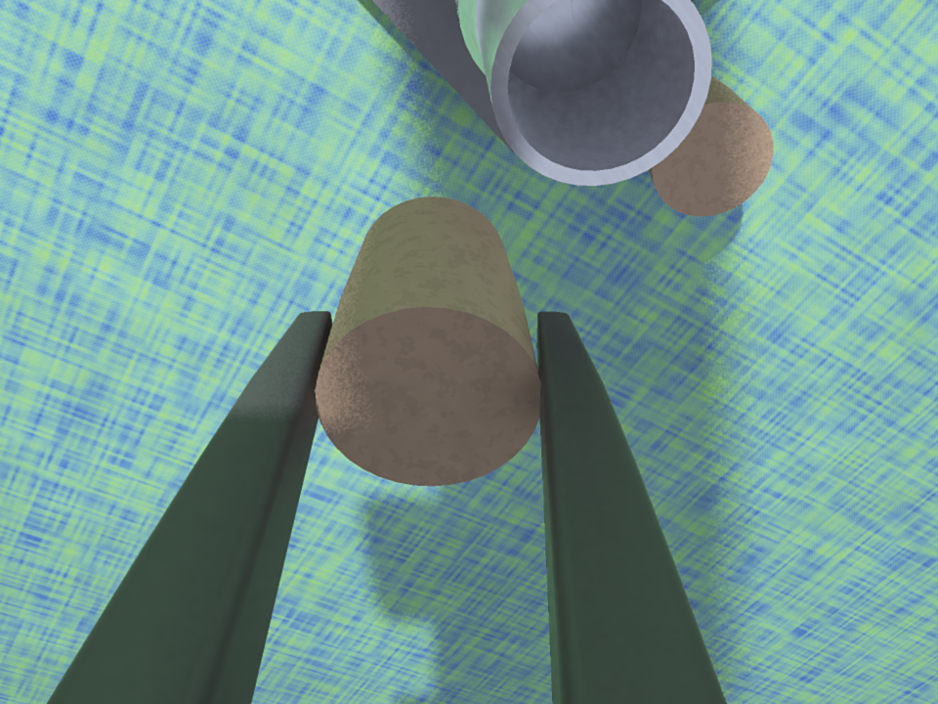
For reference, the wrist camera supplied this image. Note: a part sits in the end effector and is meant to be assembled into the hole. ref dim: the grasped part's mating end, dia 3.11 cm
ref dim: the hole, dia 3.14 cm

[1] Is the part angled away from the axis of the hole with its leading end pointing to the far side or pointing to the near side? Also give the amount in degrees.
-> Far side, 1°
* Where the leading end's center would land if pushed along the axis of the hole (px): [432, 255]
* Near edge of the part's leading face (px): [413, 198]
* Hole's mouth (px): [601, 83]
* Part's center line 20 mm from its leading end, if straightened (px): [435, 324]
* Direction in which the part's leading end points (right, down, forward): [-0.02, -0.57, 0.82]
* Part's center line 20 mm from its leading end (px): [431, 322]

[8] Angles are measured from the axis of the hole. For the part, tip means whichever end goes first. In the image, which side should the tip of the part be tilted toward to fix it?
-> Left

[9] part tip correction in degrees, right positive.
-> -2
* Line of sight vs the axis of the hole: 22°

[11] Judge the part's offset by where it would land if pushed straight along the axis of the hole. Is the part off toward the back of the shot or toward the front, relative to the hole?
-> Toward the back

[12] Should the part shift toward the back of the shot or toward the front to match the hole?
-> Toward the front
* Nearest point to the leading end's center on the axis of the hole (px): [604, 89]
